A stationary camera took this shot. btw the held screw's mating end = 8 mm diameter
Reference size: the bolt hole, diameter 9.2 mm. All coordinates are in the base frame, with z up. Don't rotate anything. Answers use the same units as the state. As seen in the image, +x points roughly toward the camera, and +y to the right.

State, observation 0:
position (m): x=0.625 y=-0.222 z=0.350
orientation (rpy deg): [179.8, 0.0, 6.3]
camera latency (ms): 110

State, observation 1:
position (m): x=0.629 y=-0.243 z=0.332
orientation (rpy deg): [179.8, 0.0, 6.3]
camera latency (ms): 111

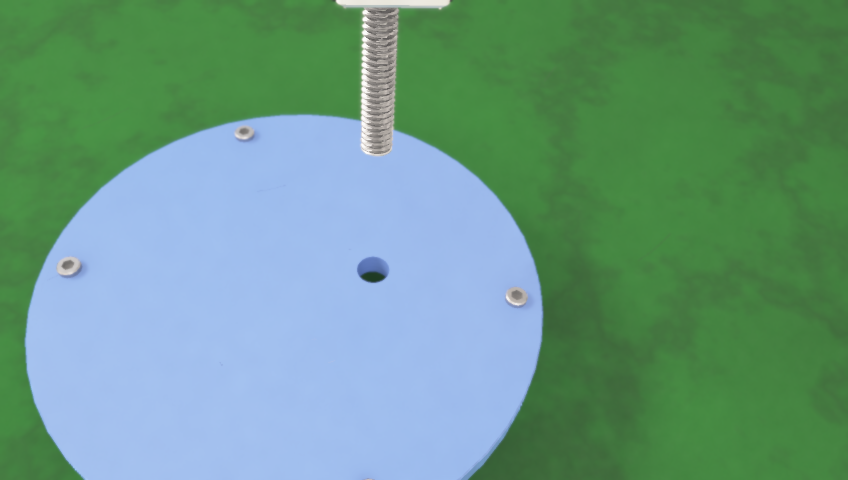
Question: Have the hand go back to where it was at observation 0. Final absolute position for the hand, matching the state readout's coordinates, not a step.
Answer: x=0.625 y=-0.222 z=0.350
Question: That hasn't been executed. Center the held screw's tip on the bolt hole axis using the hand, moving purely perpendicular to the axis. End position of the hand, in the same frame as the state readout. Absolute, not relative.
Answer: x=0.637 y=-0.243 z=0.332
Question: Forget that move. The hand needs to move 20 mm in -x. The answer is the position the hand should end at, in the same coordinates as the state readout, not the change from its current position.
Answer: x=0.609 y=-0.243 z=0.332
